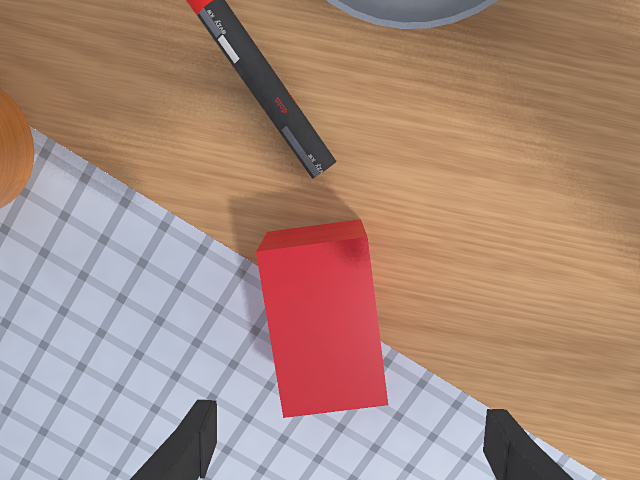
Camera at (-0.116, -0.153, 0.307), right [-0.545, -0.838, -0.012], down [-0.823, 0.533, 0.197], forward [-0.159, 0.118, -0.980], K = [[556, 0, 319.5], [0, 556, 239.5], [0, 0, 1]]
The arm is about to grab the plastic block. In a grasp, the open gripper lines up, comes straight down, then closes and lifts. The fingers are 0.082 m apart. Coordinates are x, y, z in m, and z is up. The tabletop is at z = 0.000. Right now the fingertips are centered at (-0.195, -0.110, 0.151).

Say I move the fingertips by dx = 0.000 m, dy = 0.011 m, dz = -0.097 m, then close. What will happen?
The fingers miss it, and close on air.

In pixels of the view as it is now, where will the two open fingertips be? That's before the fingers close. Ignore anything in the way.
(237, 328) and (408, 334)

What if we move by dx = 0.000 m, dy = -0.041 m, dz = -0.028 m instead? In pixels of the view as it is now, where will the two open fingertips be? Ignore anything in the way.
(329, 321) and (566, 328)

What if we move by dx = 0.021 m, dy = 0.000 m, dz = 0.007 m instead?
(171, 378) and (455, 387)

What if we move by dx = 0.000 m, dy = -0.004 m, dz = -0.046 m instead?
(248, 355) and (459, 361)

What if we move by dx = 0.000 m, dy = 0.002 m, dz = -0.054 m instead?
(238, 354) and (442, 361)

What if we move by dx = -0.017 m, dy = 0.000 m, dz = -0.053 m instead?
(266, 385) and (468, 392)

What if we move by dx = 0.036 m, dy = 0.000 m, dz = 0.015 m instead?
(130, 347) and (433, 356)

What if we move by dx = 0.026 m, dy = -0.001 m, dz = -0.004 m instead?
(174, 346) and (442, 355)

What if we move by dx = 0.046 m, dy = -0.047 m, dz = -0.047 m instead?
(274, 193) and (497, 200)
